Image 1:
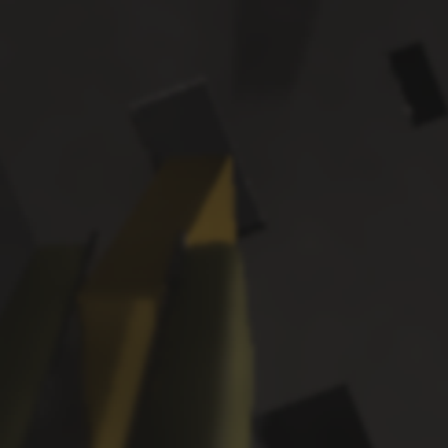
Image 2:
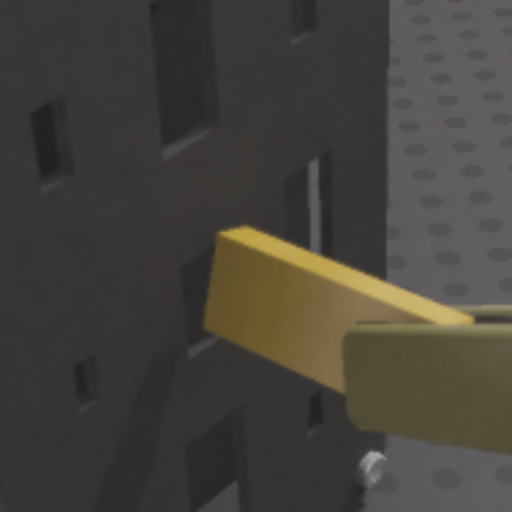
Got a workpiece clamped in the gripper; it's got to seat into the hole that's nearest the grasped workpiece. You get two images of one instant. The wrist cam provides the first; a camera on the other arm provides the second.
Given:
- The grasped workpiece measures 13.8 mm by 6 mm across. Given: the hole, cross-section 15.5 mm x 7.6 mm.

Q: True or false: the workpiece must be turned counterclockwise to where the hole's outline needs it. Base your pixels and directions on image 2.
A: True
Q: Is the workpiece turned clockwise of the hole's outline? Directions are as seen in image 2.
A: Yes.
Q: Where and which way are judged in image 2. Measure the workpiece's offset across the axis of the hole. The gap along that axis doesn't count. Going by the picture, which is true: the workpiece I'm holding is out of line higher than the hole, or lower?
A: higher
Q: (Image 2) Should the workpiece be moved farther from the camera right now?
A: Yes
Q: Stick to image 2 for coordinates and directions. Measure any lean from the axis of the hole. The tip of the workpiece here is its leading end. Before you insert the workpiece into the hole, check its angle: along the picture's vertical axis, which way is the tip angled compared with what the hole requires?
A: Down
